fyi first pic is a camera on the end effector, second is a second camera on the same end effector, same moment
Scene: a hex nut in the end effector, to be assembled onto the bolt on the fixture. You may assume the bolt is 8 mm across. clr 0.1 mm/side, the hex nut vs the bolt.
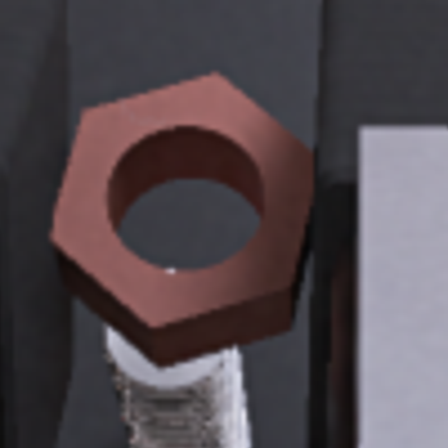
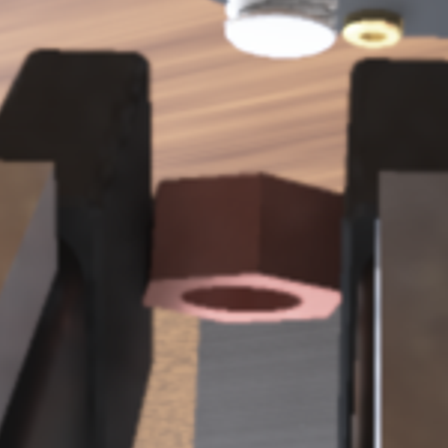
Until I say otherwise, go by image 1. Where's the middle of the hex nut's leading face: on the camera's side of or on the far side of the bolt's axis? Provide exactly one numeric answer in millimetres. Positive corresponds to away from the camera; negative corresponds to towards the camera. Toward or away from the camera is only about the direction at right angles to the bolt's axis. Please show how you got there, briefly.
Image 1: leading end at (190, 247), bolt at (167, 329)
Image 2: leading end at (247, 200), bolt at (281, 37)
Let g be the gap along the axis, d the offset away from image 1's camera, and s the offset to the right in image 1
s ≈ 2.1 mm
In image 1 it looks 4.1 mm out along the axis: 0.34 g + 0.94 d - 0.02 s = 4.1
In image 2 it looks 11.1 mm out along the axis: 0.93 g + 0.35 d + 0.09 s = 11.1
Solving: g = 11.7 mm, d = 0.2 mm
So: 0.2
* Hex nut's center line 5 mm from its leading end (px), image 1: (186, 211)
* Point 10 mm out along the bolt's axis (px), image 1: (155, 267)
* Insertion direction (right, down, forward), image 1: [-0.01, 0.52, 0.85]
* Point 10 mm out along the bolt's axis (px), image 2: (277, 174)
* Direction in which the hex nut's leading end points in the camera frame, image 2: [0.02, -0.92, 0.39]
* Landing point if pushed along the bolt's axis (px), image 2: (253, 40)
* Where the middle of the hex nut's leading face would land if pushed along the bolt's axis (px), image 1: (202, 320)
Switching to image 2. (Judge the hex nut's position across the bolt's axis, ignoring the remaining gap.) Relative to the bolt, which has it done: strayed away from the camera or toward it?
away
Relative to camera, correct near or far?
Near
